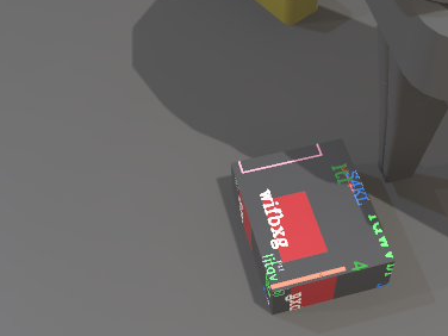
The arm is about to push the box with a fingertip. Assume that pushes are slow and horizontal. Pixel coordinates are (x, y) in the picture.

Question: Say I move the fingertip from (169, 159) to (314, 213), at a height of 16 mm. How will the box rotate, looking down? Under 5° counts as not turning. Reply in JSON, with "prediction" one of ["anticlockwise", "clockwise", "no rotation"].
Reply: {"prediction": "clockwise"}
